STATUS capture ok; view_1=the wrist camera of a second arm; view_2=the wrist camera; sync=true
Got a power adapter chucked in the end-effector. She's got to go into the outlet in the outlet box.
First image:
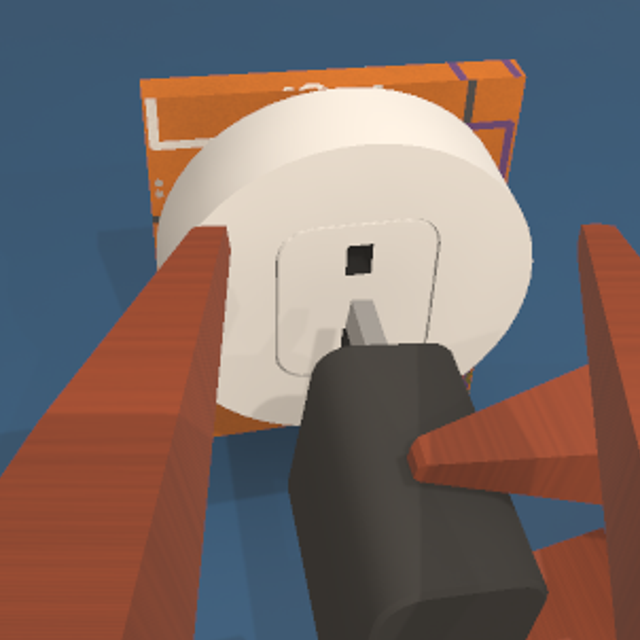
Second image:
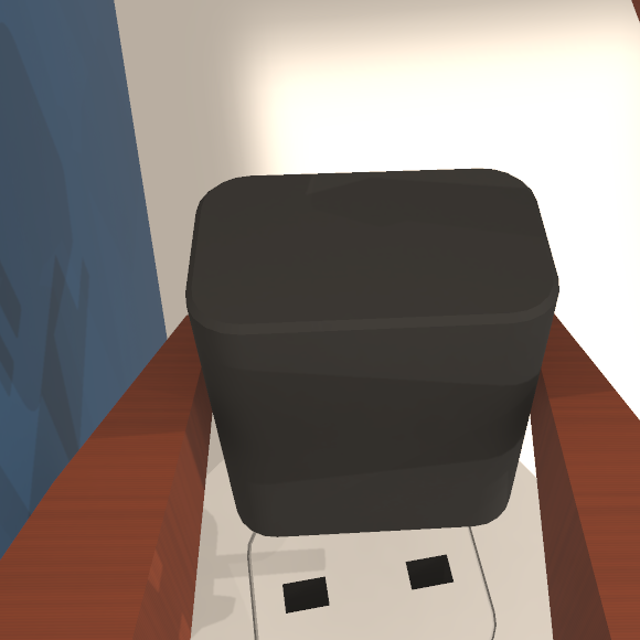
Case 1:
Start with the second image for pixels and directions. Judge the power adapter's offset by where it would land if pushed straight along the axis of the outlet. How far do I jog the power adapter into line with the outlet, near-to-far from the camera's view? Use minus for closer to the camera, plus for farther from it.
-5.4 mm
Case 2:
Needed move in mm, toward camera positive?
5.4 mm
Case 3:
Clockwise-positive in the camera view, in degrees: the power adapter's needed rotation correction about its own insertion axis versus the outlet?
-7.4°
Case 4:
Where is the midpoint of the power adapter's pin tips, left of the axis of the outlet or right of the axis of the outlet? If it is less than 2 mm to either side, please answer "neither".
neither
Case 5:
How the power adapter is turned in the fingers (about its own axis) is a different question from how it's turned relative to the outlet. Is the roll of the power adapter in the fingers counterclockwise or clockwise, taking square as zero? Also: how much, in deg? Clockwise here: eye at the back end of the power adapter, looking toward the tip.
2.8° counterclockwise
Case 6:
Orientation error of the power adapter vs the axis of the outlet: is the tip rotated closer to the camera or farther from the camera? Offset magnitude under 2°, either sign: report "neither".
neither
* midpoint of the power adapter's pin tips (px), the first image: (347, 354)
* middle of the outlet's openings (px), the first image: (356, 301)
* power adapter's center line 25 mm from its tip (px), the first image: (378, 460)
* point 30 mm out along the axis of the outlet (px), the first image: (392, 414)
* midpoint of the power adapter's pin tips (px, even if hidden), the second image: (371, 511)
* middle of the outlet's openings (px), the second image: (368, 583)
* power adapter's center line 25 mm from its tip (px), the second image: (371, 427)
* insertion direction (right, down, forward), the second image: [-0.01, 0.67, 0.74]
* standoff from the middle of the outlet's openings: 1.56 cm
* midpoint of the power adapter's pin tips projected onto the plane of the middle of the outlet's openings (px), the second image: (372, 554)
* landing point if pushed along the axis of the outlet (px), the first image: (331, 298)
